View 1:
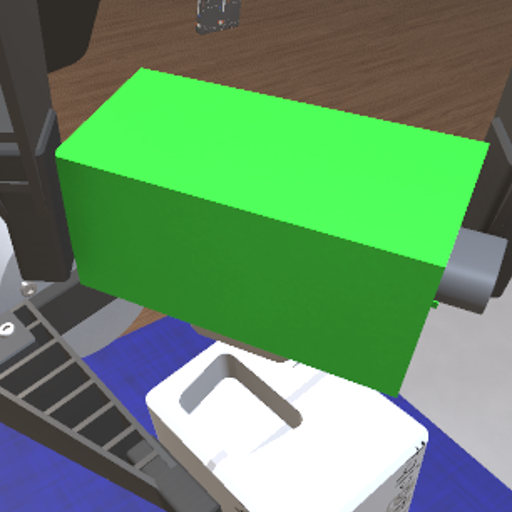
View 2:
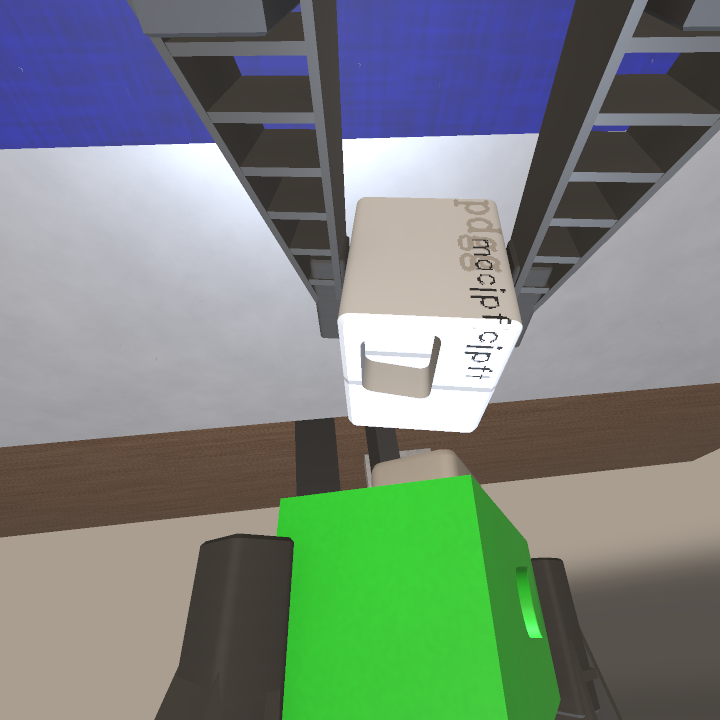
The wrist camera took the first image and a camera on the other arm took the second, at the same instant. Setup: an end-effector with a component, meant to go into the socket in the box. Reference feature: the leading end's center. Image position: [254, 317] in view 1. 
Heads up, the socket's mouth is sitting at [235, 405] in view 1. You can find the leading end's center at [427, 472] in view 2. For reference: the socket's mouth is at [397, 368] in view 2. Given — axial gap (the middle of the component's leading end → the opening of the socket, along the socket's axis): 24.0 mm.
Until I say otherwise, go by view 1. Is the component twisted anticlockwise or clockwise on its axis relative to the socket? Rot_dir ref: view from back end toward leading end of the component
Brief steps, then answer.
Across its leading end, its midline runs from [198, 298] to [313, 338]
Matched to the socket, that would run from [214, 284] to [298, 355]
So it's rolled about 24° anticlockwise
So: anticlockwise

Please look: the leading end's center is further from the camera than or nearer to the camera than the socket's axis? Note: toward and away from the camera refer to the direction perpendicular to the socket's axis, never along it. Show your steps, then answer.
View 1: leading end at [254, 317], socket at [235, 405]
View 2: leading end at [427, 472], socket at [397, 368]
Let g be the gap along the axis, d the offset away from view 1's camera, and s the offset to the right in view 1
s ≈ 5.8 mm
In view 1 it looks 15.5 mm out along the axis: 0.55 g + 0.84 d - 0.03 s = 15.5
In view 2 it looks 20.2 mm out along the axis: 0.82 g - 0.45 d + 0.36 s = 20.2
Solving: g = 23.8 mm, d = 3.1 mm
So: further

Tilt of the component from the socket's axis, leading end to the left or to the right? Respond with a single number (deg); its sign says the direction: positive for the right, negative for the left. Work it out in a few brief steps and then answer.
Leading end at [254, 317]
30 mm back along its center line: [262, 186]
If it were straight, that would be at [242, 188]
The difference has a component of 20.7 px to the right
At about 6.71 px/mm, that's 20.7 / 6.71 = 3.1 mm
Its back end leans asin(3.1 / 30) = 6° that way, so its leading end points to the left
So: -6

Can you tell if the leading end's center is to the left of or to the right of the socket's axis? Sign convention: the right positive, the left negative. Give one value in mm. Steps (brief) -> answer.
Leading end at [254, 317], socket at [235, 405]
Gap along the axis ≈ 24.0 mm
Pushed straight in, it lands at [260, 390]
Its miss has a component of 27.4 px to the right
Scale that way ≈ 4.73 px/mm
Offset = 27.4 / 4.73 = 5.8 mm
So: +5.8
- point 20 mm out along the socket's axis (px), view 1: [226, 347]
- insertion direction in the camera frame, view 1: [0.16, 0.64, 0.75]
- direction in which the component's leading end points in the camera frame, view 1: [0.06, 0.65, 0.76]
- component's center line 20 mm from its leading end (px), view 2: [437, 591]
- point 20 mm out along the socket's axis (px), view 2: [395, 449]
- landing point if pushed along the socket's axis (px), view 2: [425, 372]

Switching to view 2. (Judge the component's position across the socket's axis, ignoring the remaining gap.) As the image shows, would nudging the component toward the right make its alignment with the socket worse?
Yes

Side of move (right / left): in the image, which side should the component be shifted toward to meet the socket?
Left
